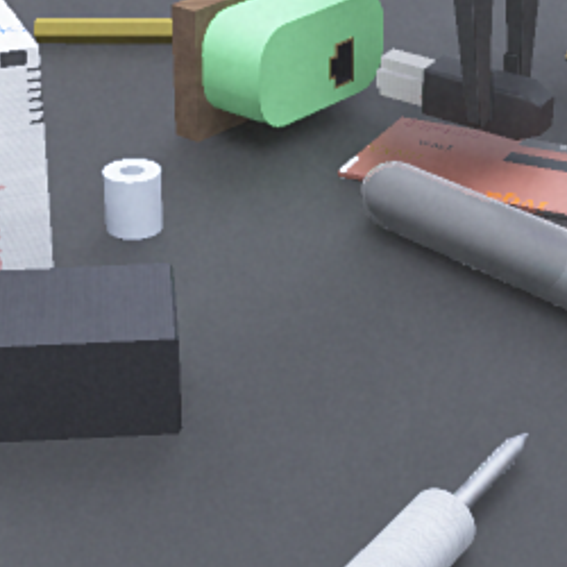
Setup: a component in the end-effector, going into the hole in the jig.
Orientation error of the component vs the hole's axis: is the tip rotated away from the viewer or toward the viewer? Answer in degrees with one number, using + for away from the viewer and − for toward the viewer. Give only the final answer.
-8.0
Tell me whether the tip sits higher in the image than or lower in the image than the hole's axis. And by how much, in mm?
Higher, 0.9 mm
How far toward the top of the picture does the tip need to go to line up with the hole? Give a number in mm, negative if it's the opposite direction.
-0.9
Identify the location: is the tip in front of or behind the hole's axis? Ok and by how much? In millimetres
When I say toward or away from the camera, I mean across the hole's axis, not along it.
Behind, 1.3 mm
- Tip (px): [385, 71]
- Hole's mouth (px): [343, 62]
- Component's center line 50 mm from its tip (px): [545, 115]
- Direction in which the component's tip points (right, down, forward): [-0.82, -0.28, 0.50]
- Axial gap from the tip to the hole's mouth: 13.9 mm
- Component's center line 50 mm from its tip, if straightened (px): [534, 112]
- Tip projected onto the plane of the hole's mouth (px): [347, 60]
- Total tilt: 8.0 deg
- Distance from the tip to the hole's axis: 1.6 mm
